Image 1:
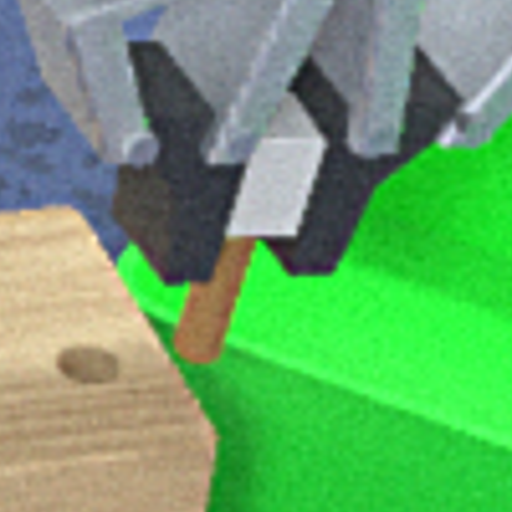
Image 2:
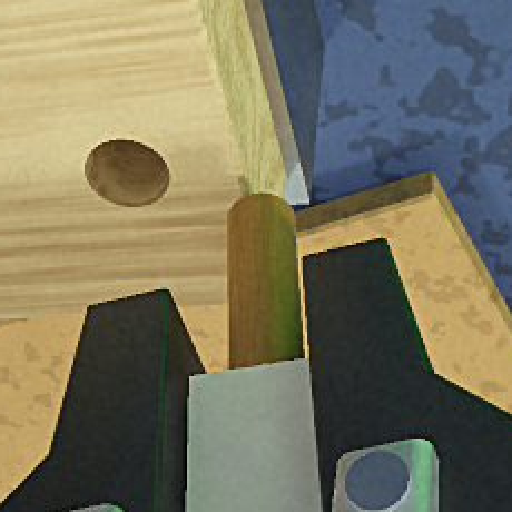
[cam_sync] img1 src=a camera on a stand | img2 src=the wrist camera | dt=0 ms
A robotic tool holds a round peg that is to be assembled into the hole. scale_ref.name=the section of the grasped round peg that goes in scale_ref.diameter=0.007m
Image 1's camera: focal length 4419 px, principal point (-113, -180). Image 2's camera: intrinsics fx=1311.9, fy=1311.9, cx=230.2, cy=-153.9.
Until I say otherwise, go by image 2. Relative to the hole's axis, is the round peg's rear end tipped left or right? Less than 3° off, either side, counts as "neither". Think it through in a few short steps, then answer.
Tip at (260, 212)
30 mm back along its center line: (271, 469)
If it were straight, that would be at (224, 465)
The difference has a component of 45.9 px right
At about 12.11 px/mm, that's 45.9 / 12.11 = 3.8 mm
Its rear end leans asin(3.8 / 30) = 7° that way, so its tip points left
Answer: right
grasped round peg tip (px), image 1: (195, 352)
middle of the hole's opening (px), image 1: (88, 364)
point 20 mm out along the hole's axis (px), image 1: (106, 247)
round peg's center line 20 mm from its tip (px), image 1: (232, 236)
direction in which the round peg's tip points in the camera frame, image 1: [-0.22, 0.85, 0.47]
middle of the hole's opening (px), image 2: (127, 173)
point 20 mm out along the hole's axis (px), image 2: (86, 319)
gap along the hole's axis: 3.1 mm
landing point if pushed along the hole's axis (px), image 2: (263, 191)
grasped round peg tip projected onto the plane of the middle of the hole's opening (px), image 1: (192, 370)
